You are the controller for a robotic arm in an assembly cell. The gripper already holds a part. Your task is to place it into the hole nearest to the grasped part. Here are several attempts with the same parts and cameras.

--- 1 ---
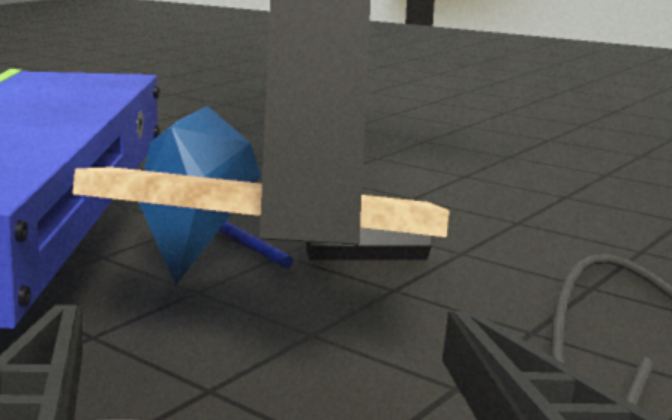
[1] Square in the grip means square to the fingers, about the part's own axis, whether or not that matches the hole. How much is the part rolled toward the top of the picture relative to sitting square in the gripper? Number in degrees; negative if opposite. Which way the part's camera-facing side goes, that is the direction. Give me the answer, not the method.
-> 0
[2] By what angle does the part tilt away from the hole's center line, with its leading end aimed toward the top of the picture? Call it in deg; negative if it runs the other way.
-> 4
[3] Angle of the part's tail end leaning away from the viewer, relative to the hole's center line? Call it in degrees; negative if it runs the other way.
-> 1
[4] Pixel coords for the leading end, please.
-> (93,179)
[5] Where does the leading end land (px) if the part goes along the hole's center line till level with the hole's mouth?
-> (61,177)
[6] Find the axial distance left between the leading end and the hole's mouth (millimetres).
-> 8.3 mm

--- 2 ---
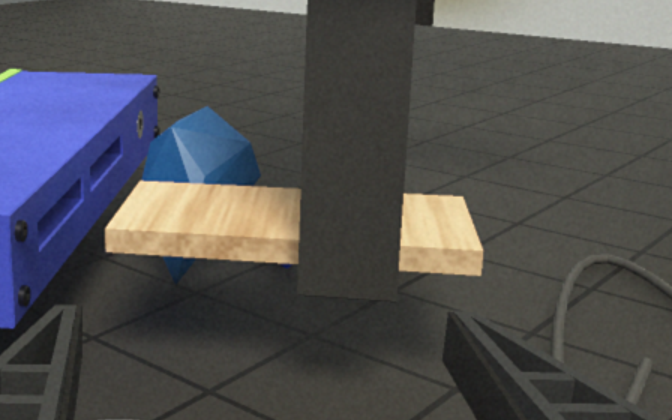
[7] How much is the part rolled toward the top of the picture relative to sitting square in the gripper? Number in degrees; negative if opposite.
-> 0
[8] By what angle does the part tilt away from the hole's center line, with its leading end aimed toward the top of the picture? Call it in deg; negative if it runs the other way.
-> 0
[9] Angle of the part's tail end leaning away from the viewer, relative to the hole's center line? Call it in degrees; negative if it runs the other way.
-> 0
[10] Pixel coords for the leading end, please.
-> (123,213)
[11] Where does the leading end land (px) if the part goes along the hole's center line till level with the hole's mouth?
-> (62,210)
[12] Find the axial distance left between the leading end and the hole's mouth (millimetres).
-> 16.1 mm

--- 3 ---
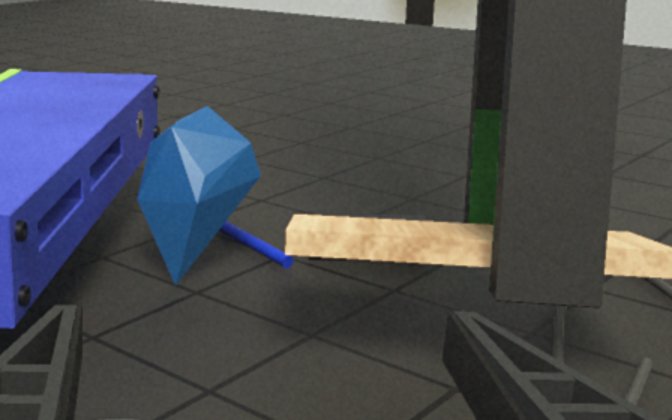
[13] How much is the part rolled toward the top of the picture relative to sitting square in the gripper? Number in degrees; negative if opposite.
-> 5
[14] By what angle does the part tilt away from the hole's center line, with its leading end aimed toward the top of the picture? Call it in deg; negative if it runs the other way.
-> 0
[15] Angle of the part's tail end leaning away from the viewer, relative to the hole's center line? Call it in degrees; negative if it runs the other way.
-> 0
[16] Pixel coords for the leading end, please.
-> (289,232)
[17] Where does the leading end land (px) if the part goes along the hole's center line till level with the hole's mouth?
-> (67,220)
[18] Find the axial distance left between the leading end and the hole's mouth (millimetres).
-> 57.9 mm

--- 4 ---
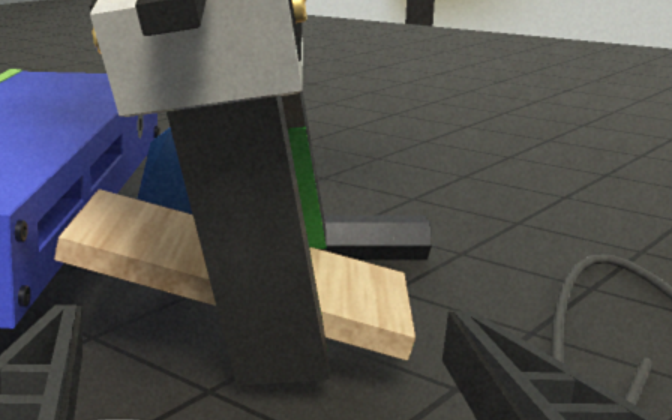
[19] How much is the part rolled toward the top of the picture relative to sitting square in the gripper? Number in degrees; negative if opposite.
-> 17
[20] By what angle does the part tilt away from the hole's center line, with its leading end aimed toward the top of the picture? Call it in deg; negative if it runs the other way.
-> 12
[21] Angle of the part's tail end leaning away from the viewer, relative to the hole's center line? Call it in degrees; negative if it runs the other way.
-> 5
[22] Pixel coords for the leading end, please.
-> (77,221)
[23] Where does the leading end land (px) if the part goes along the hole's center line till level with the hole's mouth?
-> (60,220)
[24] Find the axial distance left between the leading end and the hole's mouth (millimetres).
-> 4.6 mm

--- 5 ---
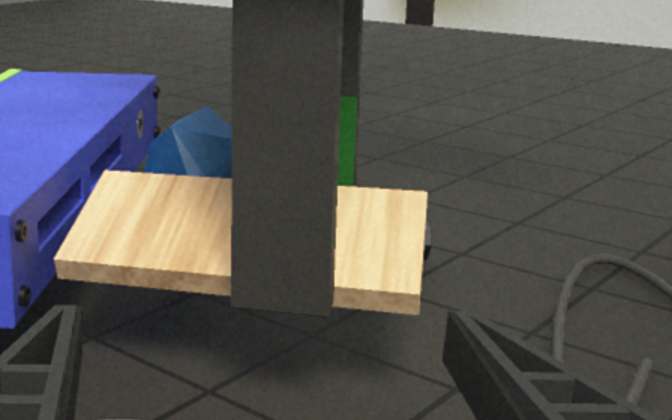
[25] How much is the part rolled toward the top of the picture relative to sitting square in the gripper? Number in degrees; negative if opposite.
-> -17
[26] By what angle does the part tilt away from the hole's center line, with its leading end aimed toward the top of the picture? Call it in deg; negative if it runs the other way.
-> 1
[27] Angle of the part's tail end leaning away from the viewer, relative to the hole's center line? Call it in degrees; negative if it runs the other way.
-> -6
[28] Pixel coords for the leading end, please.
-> (82,221)
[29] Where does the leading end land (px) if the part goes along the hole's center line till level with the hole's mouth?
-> (62,220)
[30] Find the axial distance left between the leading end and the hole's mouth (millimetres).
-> 5.1 mm

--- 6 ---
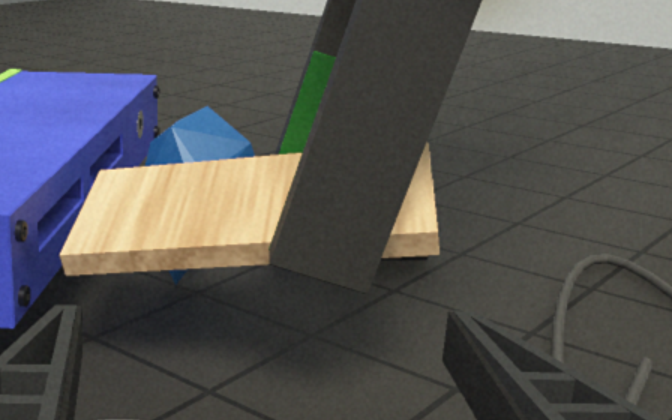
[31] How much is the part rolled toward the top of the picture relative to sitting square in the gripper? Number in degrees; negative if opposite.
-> -13
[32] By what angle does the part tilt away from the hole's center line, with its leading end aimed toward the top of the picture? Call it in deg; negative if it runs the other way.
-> -7
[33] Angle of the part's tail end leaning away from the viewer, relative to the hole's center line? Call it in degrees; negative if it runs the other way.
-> -5
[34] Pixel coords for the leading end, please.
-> (83,219)
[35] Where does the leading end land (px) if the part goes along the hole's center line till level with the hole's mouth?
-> (56,218)
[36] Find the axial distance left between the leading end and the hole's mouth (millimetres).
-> 6.9 mm

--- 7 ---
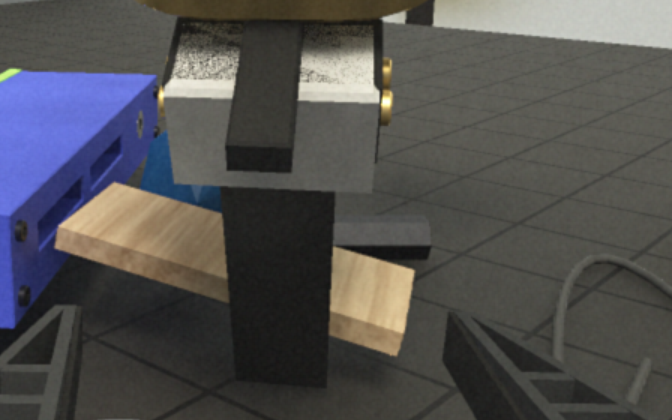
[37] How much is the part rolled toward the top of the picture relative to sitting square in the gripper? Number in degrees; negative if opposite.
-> 29
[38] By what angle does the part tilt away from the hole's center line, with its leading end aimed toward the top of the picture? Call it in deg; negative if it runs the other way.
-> 13
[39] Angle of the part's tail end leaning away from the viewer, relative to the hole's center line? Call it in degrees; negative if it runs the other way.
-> -3
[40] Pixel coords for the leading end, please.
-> (85,212)
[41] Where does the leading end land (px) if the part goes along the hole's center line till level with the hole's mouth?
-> (69,211)
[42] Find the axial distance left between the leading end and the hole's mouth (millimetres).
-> 4.5 mm

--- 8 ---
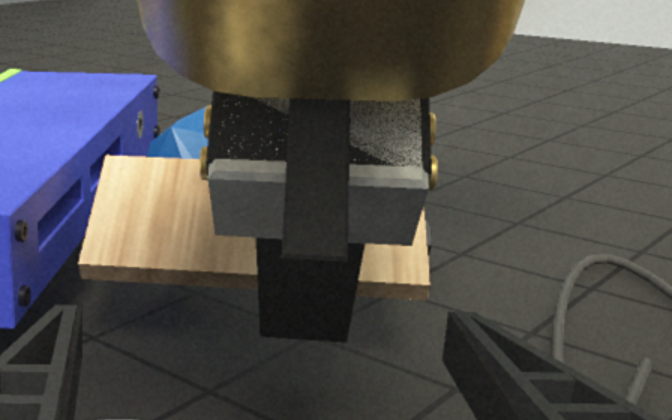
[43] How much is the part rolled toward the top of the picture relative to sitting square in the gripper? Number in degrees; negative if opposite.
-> 16
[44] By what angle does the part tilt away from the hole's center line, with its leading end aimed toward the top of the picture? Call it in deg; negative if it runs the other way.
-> 0
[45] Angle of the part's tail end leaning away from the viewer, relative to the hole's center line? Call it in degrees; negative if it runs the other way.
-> 2
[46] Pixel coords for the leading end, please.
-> (93,214)
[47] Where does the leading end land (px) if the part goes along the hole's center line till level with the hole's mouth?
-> (70,212)
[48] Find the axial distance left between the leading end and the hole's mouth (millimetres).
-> 6.3 mm
